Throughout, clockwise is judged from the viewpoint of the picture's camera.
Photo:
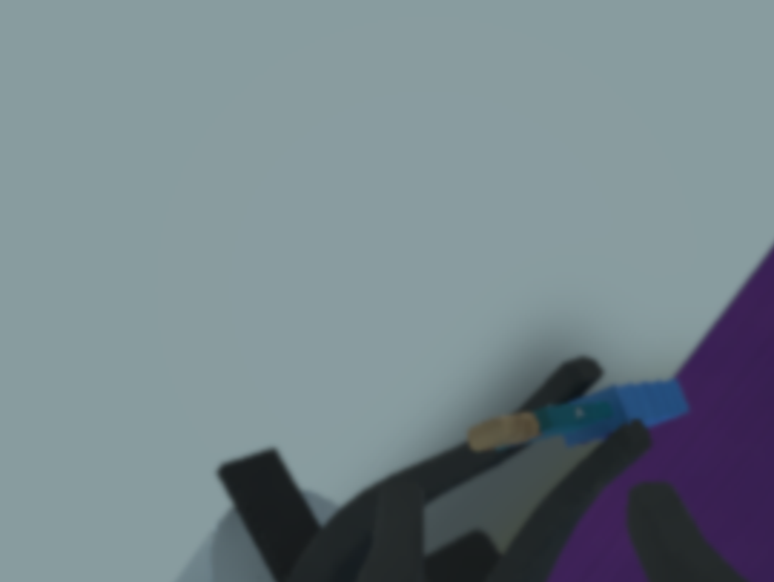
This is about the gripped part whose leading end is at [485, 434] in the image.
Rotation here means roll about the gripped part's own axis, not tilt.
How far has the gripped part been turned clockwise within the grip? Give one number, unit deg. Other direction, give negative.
16
